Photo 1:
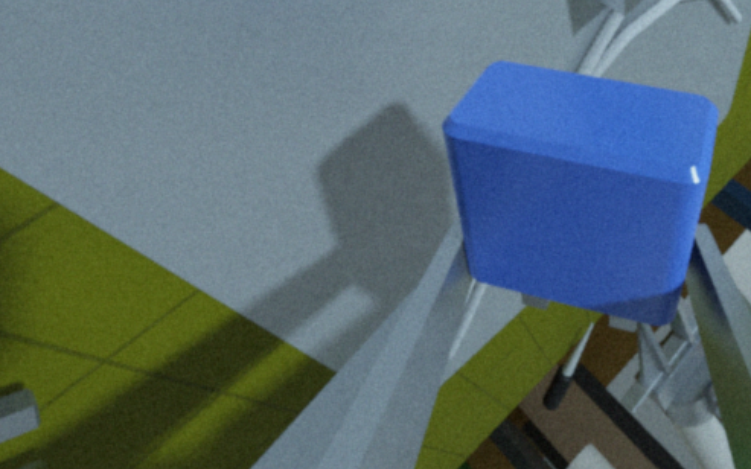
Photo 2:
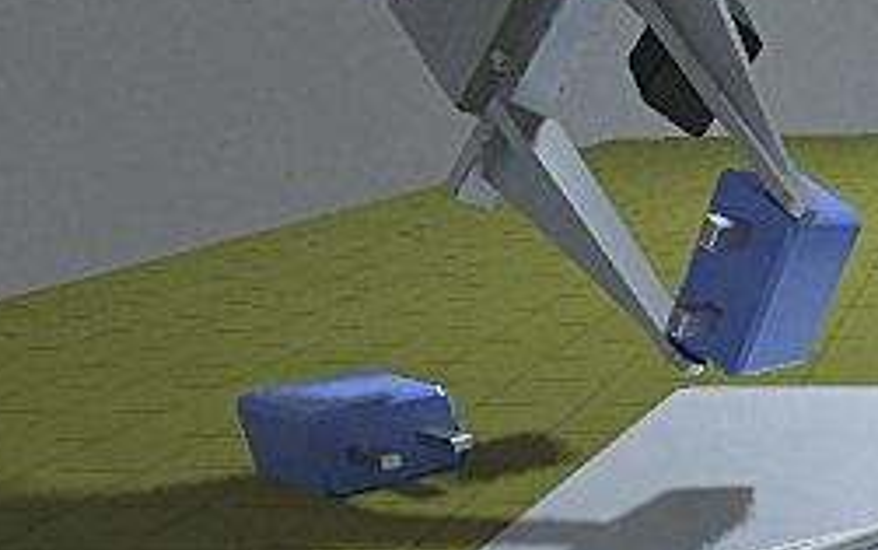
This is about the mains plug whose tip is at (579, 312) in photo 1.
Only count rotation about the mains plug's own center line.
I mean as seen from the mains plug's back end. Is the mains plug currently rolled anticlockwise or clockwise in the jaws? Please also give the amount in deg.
15.0° clockwise
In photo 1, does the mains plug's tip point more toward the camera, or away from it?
away
